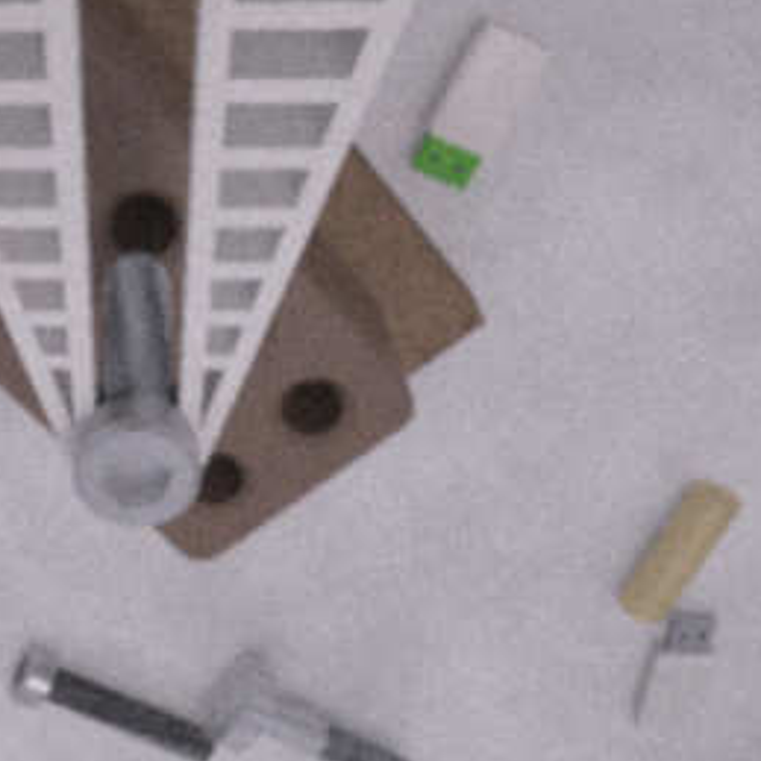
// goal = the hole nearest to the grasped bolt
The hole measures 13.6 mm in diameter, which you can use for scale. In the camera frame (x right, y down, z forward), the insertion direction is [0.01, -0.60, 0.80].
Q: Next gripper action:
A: Shift the grasped bolt 1 mm right and 5 mm to the near side. Then push it straight in.
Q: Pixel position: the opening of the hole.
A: (143, 230)
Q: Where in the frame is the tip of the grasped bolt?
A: (136, 282)
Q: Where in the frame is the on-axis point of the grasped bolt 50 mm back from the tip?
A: (136, 420)
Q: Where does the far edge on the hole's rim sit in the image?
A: (143, 263)
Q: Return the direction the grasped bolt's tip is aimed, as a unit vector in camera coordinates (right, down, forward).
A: [0.01, -0.61, 0.79]
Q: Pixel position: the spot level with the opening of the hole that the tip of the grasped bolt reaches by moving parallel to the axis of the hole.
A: (137, 257)
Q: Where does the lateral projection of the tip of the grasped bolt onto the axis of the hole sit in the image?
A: (143, 254)
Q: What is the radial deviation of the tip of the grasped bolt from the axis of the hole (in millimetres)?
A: 6 mm
